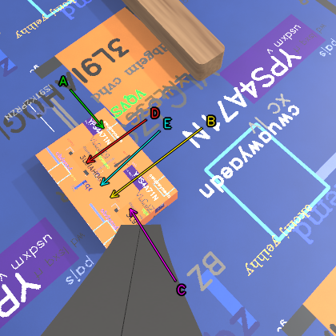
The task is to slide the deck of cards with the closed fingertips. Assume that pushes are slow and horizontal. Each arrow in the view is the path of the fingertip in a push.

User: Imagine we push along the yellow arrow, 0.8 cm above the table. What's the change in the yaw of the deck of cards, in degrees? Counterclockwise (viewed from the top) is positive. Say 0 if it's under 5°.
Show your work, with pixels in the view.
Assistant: The push goes from [201, 128] to [111, 197].
In the view, it goes mostly left.
The center of mass is at [107, 177].
The push's line passes below the center of mass.
Pushing left, below the center of mass, turns it clockwise.
Answer: -48
